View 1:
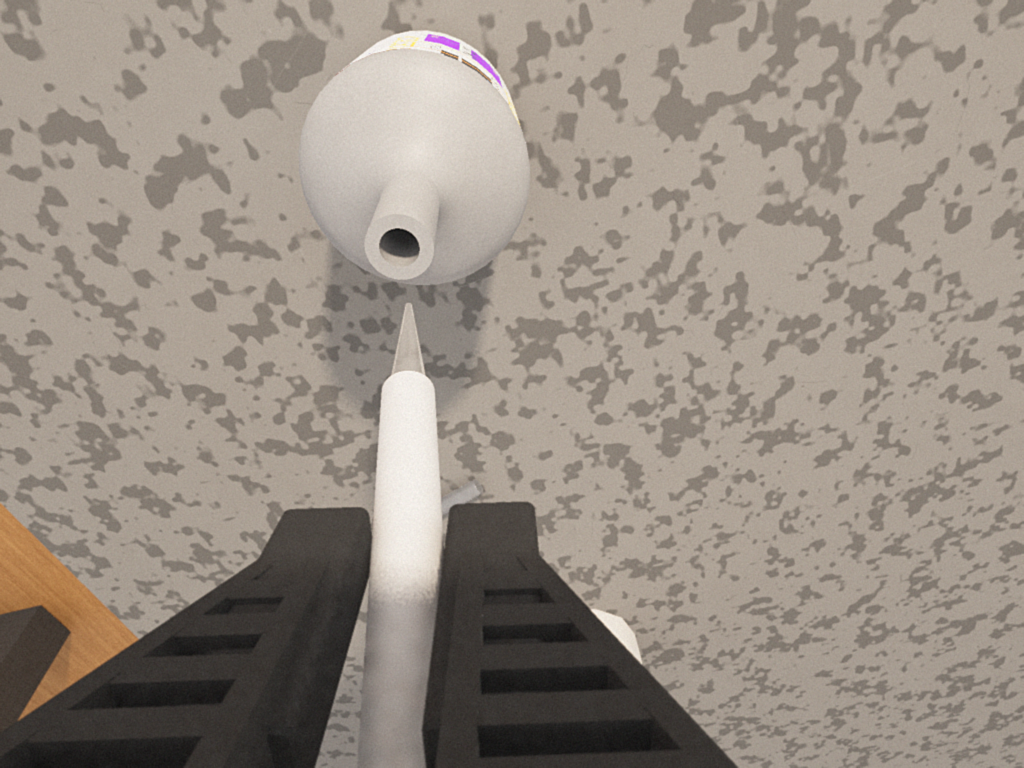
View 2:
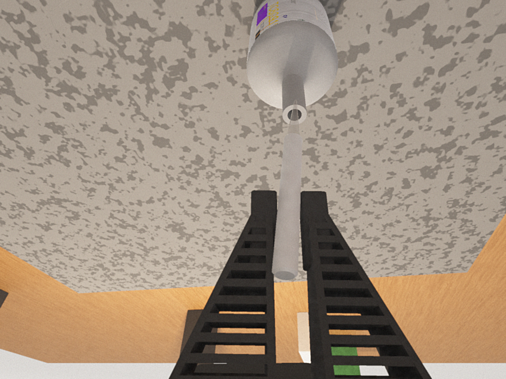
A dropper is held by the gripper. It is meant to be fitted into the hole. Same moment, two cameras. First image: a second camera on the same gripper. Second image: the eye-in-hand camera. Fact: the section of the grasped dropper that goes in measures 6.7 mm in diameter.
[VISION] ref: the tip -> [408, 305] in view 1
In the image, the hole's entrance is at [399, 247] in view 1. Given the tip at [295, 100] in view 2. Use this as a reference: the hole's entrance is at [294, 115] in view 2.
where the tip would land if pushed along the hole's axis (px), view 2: [295, 97]
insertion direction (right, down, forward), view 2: [0.04, -0.77, 0.64]
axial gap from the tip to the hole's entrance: 3 mm
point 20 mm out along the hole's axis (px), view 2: [295, 136]
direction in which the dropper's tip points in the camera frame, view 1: [-0.14, -0.56, 0.82]
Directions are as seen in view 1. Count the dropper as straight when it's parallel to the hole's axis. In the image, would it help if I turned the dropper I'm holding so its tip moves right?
Yes
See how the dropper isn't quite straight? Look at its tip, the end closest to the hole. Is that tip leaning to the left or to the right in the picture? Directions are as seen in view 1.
Left
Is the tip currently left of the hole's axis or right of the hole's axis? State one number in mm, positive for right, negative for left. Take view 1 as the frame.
4
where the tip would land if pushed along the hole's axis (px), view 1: [409, 299]
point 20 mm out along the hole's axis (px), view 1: [389, 287]
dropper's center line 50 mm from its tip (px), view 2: [291, 163]
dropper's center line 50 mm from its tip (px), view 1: [408, 452]
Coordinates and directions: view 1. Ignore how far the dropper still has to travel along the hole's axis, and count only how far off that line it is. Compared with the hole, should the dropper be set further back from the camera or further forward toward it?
Further forward
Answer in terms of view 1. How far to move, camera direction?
11 mm toward the camera.
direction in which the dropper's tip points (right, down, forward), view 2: [0.12, -0.76, 0.64]
